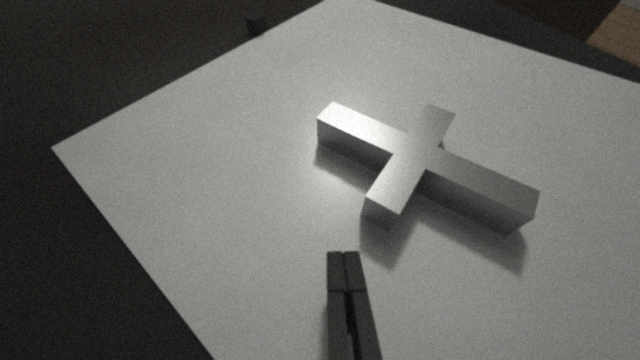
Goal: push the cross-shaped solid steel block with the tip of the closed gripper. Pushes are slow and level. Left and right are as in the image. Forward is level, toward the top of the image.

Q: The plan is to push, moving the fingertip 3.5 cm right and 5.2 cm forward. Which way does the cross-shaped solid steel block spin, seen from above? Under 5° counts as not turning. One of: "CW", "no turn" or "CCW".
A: no turn
